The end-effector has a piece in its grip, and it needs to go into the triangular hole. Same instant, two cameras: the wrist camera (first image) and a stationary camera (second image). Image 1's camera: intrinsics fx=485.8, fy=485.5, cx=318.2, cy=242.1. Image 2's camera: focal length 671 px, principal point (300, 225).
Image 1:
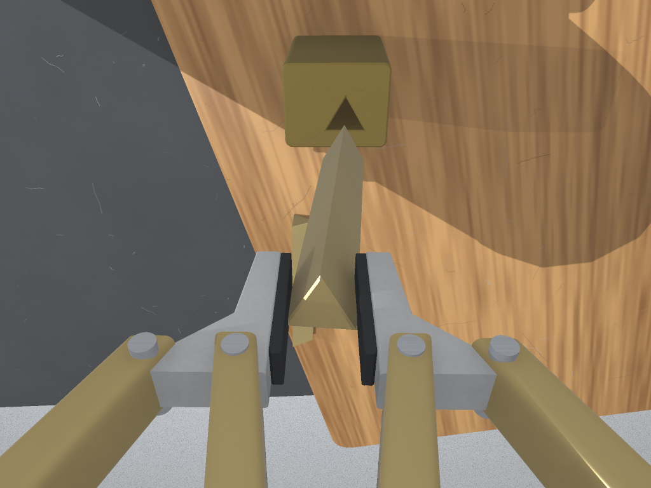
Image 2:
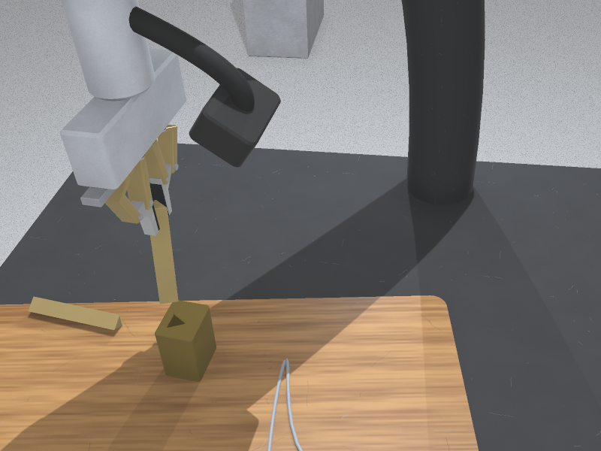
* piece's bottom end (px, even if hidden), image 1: (343, 147)
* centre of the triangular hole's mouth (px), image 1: (345, 119)
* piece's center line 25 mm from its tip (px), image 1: (339, 175)
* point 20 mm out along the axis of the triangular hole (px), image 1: (345, 138)
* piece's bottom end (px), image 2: (168, 299)
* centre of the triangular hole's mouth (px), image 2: (175, 321)
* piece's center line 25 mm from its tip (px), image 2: (165, 276)
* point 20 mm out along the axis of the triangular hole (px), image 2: (171, 304)
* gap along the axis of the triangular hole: 24 mm
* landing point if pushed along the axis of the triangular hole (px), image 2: (173, 320)
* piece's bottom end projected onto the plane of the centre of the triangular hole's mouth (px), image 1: (343, 123)

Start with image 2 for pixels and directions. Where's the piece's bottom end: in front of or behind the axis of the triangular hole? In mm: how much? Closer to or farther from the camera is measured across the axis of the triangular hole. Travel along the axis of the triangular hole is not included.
2 mm behind

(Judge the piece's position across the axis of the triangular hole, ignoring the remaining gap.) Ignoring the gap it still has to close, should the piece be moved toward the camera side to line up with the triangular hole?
Yes

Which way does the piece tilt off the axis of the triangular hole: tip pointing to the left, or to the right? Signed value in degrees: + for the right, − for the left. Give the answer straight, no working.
-4.0

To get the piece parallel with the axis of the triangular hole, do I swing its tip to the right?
yes

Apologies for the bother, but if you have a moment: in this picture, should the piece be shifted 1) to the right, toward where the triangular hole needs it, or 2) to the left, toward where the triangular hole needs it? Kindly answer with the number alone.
1

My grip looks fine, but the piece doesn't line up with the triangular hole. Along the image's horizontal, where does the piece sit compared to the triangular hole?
To the left of it.

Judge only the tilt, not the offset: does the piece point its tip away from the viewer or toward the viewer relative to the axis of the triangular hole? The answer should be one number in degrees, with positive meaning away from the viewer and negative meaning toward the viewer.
-1.4

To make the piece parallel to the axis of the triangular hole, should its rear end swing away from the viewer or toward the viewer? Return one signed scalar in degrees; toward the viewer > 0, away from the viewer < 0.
1.4

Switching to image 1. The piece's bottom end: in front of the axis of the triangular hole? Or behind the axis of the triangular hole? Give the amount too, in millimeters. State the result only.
2 mm behind
